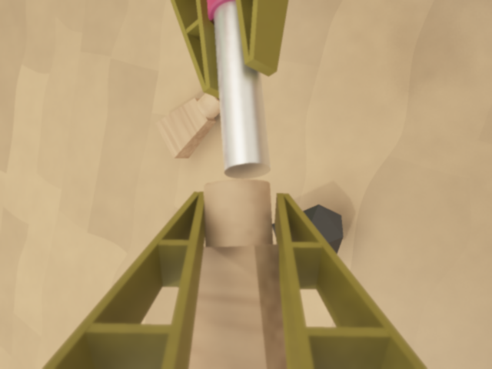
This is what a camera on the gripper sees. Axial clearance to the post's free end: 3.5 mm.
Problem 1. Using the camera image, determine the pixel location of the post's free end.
x=247, y=171
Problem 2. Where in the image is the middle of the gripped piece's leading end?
x=236, y=184
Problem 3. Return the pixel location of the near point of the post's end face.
x=247, y=162
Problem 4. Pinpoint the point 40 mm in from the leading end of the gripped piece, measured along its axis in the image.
x=243, y=338
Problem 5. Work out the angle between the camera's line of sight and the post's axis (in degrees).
70°
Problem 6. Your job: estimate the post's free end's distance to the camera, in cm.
11.3 cm
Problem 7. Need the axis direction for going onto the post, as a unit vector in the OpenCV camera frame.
[-0.08, -0.95, 0.31]
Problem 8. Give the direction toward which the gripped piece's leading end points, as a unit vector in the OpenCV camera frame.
[-0.04, -0.99, 0.13]
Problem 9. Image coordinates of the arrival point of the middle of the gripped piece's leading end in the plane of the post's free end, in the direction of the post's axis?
x=236, y=171
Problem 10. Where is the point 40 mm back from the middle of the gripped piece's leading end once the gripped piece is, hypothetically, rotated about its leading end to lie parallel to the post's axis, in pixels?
x=248, y=342
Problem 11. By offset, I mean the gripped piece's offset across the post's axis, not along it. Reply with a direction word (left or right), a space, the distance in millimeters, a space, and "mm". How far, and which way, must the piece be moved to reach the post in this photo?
right 3.1 mm
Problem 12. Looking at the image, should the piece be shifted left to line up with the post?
No
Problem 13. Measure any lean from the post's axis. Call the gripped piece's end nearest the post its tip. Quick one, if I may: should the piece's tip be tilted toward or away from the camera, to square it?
Away
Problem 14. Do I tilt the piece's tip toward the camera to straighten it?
No.
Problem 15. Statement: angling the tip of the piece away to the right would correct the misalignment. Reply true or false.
false
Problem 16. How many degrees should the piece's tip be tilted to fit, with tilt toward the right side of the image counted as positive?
-2°
